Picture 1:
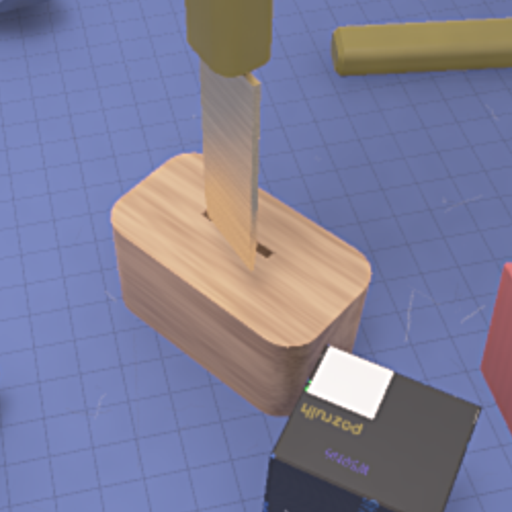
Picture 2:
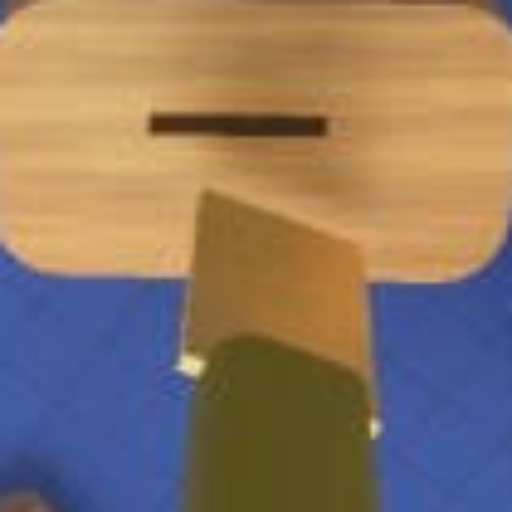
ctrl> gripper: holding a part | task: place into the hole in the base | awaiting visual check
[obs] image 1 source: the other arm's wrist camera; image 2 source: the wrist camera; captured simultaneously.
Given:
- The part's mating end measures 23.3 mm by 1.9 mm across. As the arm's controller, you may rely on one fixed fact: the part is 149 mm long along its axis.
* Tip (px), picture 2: (279, 218)
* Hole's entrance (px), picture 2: (238, 125)
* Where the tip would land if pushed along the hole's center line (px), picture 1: (229, 264)
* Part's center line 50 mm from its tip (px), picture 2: (279, 362)
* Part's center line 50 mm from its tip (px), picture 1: (228, 91)

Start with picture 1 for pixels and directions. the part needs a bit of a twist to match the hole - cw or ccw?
ccw

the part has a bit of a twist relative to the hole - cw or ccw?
cw
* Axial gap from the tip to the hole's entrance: 9.4 mm
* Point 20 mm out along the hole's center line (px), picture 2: (241, 171)
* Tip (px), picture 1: (230, 242)
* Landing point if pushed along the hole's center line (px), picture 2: (277, 195)
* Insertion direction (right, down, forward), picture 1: [0.03, 0.56, 0.83]

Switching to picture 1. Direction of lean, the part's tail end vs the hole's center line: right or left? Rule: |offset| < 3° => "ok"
ok
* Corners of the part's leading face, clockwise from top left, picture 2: (202, 186), (358, 243), (356, 249), (199, 193)
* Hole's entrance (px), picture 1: (237, 232)
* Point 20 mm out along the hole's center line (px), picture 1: (239, 183)

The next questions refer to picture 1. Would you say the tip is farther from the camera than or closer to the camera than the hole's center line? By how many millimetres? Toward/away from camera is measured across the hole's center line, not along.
Closer, 11.3 mm

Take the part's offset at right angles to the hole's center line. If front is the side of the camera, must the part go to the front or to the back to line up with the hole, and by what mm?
To the back, 11.3 mm.
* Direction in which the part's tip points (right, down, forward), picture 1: [0.05, 0.58, 0.81]

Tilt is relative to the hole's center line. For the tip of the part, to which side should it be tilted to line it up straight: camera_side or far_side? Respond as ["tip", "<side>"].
["tip", "far_side"]

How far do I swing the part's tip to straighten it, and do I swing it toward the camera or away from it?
2°, away from the camera
